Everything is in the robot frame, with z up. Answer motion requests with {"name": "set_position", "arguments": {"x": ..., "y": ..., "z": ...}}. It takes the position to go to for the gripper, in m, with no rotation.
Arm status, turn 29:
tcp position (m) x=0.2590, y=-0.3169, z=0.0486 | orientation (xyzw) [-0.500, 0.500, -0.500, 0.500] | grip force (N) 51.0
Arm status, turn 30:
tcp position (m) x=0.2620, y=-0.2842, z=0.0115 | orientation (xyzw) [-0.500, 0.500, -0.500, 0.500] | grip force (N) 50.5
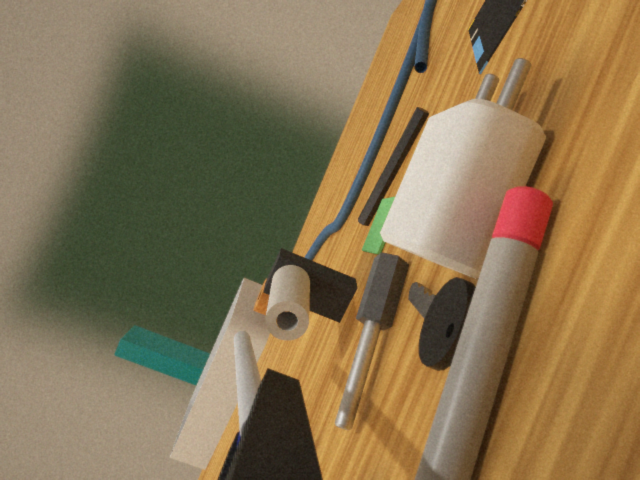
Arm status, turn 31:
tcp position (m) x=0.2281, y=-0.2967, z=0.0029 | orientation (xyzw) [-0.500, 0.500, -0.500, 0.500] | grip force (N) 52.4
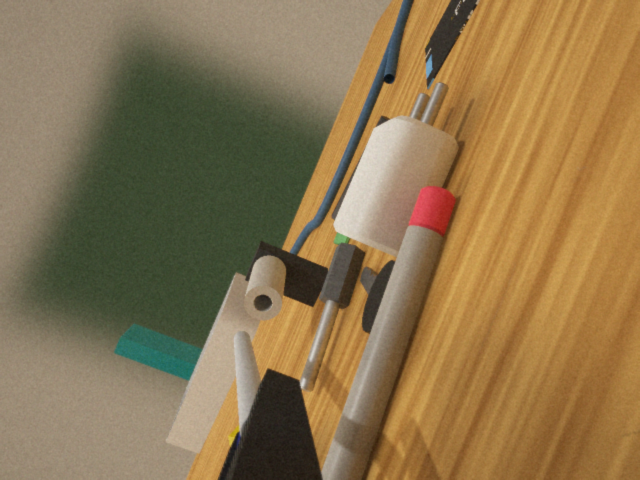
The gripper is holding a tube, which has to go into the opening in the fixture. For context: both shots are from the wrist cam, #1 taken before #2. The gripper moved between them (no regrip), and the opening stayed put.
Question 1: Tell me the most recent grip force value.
52.4 N
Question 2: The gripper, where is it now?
x=0.2281, y=-0.2967, z=0.0029
